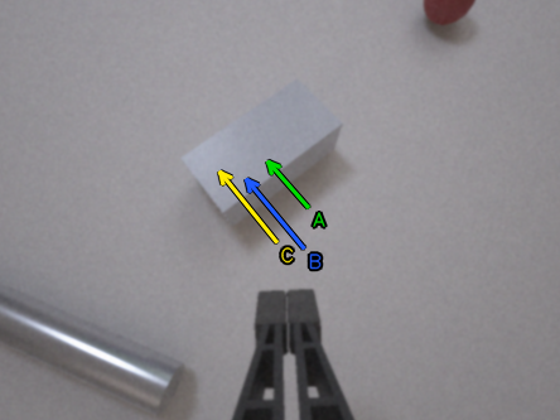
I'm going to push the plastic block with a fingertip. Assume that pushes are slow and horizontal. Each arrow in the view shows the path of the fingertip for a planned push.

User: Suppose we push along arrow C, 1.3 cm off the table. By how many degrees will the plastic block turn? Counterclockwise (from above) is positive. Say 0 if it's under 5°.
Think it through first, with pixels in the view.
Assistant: The push goes from (276, 241) to (220, 172).
In the view, it goes mostly up.
The center of mass is at (264, 153).
The push's line passes left of the center of mass.
Pushing up, left of the center of mass, turns it clockwise.
Answer: -35
